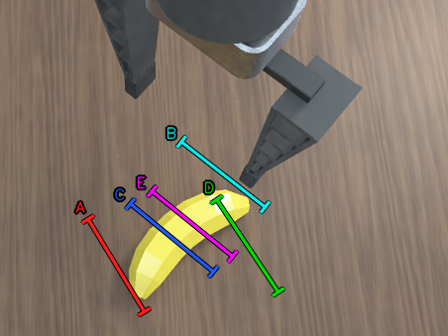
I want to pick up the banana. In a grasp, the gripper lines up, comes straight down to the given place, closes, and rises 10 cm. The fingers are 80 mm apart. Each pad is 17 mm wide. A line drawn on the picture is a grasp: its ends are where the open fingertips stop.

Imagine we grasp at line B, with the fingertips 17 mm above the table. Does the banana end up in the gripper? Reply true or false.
false
